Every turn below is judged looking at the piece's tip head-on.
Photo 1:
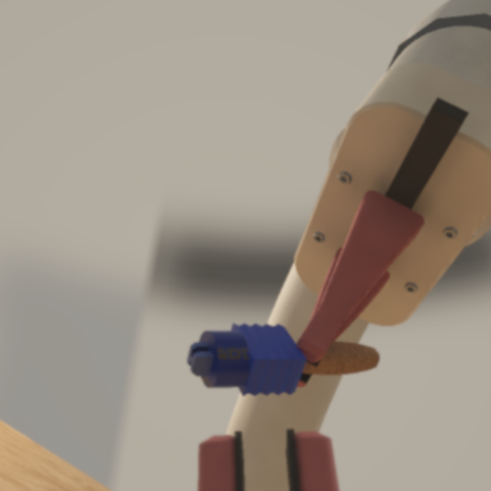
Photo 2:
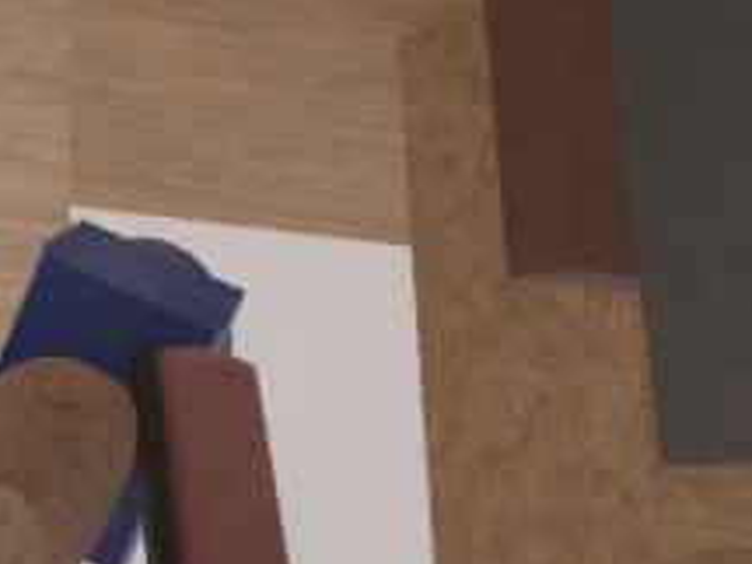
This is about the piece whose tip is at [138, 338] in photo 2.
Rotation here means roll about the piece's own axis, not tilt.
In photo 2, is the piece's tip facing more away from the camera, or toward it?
away

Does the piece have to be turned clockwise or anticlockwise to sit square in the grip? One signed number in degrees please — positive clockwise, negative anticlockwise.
26
